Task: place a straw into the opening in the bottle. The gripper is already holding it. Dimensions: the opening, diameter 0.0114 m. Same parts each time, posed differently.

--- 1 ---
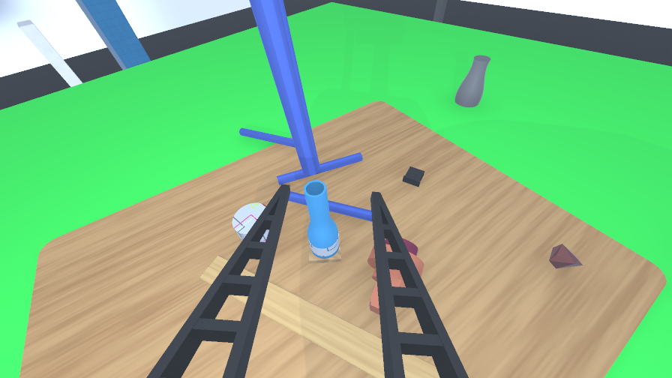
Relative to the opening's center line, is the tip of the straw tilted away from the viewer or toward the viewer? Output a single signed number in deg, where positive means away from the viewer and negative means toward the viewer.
5

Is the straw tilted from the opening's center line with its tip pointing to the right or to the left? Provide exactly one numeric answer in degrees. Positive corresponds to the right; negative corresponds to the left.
3

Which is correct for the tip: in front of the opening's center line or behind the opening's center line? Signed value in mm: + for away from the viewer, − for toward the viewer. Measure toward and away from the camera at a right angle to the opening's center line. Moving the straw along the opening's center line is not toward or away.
-6
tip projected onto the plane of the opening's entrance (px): (316, 195)
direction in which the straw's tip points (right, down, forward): [0.09, 0.58, 0.81]
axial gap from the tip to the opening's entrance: 23 mm

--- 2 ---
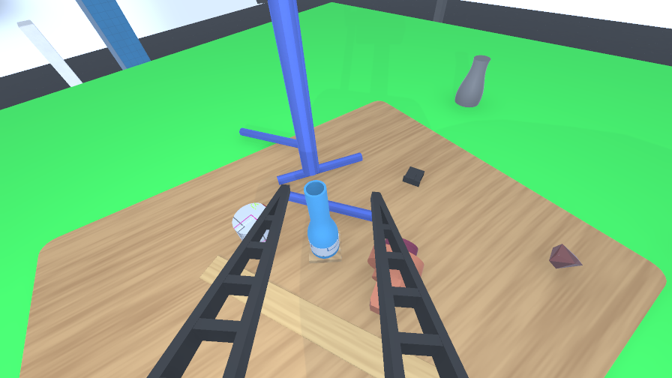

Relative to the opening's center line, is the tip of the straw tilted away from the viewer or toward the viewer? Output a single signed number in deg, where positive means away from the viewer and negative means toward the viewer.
0

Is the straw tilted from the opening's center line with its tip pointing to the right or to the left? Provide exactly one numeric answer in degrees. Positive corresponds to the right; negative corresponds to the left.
0

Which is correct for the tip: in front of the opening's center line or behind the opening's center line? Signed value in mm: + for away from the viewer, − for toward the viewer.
0
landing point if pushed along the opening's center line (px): (314, 188)
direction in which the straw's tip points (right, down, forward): [0.05, 0.66, 0.75]
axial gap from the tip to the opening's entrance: 16 mm

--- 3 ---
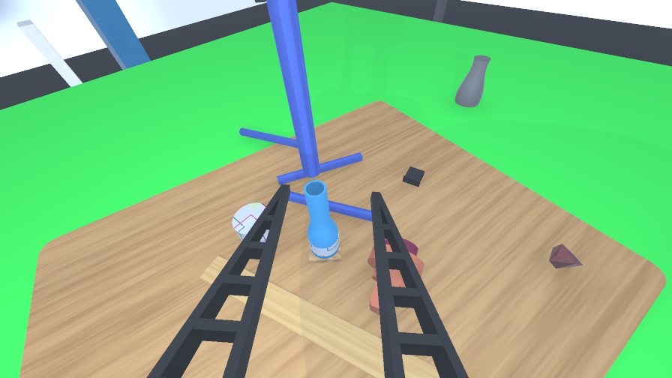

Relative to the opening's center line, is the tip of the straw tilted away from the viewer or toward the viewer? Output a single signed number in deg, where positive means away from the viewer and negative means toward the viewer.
0

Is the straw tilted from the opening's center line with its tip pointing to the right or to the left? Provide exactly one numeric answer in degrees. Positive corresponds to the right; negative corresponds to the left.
0

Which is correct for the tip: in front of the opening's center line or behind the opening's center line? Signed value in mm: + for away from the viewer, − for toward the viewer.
-2
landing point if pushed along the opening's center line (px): (315, 190)
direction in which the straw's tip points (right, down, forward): [0.05, 0.65, 0.75]
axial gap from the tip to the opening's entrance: 17 mm

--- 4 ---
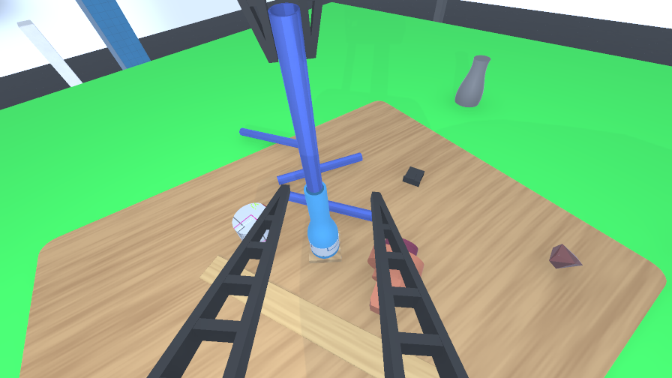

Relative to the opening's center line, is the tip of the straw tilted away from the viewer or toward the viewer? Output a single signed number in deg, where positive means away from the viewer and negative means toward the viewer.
8

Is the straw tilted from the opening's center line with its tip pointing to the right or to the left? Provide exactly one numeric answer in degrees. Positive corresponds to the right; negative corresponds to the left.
0

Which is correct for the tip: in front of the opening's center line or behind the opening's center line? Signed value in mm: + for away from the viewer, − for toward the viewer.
0
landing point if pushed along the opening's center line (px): (315, 188)
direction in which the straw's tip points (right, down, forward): [0.03, 0.55, 0.83]
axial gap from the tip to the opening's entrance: 3 mm

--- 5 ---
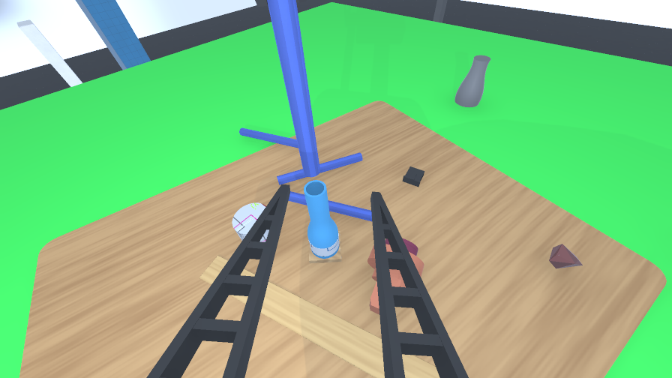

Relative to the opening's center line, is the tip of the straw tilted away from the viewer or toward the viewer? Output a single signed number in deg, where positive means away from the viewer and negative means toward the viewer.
0

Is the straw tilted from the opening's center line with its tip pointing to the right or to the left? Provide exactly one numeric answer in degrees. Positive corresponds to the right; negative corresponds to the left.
0

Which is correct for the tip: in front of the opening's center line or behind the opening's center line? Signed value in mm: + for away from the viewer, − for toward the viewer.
0
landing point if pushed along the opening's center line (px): (315, 188)
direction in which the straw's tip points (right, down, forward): [0.05, 0.66, 0.75]
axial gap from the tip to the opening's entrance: 15 mm

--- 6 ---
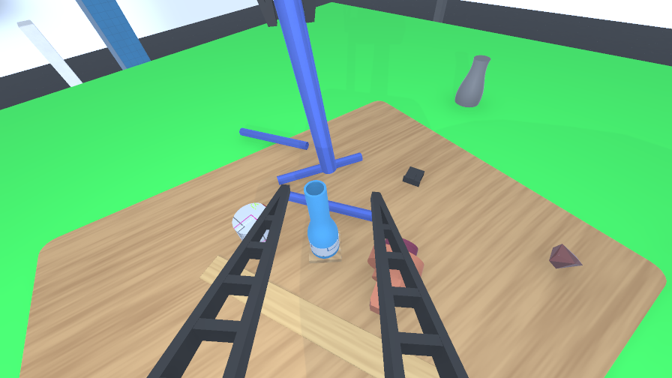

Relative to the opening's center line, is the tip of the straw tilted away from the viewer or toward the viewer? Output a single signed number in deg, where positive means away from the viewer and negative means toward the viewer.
2

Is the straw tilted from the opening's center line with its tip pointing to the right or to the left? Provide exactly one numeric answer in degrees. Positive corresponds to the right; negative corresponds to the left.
6

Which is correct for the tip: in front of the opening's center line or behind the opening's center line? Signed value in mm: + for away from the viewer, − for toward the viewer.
8
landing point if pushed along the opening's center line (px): (330, 177)
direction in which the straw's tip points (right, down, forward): [0.15, 0.62, 0.77]
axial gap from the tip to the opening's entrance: 8 mm

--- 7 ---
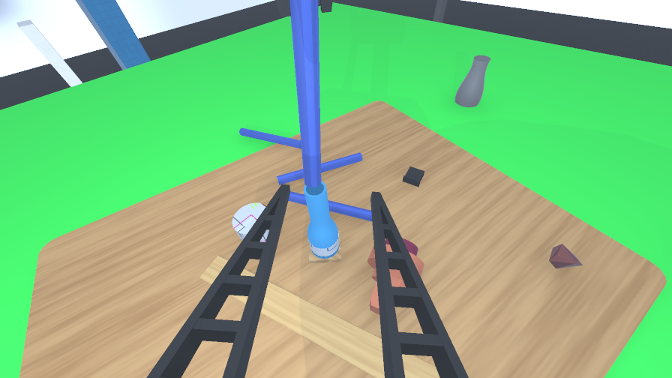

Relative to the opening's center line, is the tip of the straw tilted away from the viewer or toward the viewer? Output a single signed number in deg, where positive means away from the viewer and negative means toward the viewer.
-2

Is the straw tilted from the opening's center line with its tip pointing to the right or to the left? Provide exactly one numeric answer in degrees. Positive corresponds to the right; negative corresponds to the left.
-5

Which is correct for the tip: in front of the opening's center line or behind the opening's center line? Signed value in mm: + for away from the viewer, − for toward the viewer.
-6
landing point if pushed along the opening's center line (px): (315, 195)
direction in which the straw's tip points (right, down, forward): [-0.03, 0.70, 0.71]
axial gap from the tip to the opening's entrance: 12 mm

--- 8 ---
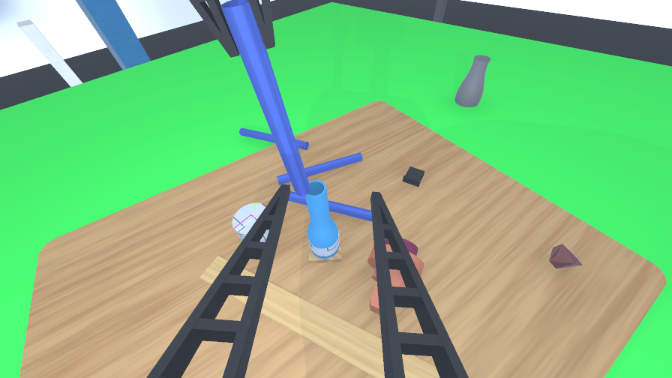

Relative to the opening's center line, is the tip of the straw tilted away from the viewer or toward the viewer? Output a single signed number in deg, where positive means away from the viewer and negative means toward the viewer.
1

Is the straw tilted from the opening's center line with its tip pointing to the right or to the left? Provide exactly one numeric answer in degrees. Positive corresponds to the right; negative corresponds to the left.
4

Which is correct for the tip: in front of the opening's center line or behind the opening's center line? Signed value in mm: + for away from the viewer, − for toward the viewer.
-2
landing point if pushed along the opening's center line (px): (303, 192)
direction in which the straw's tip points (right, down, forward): [0.13, 0.64, 0.76]
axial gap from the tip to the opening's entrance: 3 mm
